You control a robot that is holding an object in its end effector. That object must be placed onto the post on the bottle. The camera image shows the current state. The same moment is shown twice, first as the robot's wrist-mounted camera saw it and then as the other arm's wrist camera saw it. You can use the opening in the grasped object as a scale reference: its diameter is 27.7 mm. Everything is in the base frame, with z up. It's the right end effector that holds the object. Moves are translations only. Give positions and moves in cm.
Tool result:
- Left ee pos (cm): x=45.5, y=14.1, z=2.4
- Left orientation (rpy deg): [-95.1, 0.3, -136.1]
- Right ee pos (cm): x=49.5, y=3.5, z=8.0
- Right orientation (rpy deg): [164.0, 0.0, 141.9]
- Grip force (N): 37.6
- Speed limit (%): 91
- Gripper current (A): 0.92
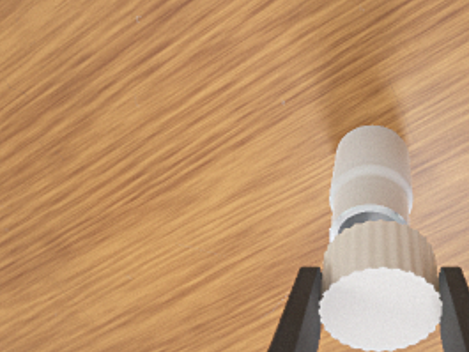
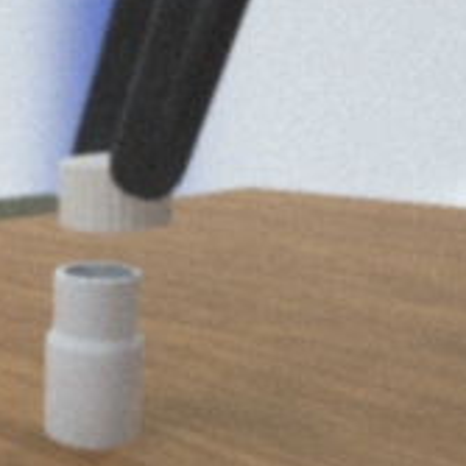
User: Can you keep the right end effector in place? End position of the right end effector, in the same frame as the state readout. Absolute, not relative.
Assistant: x=49.5, y=3.5, z=8.0
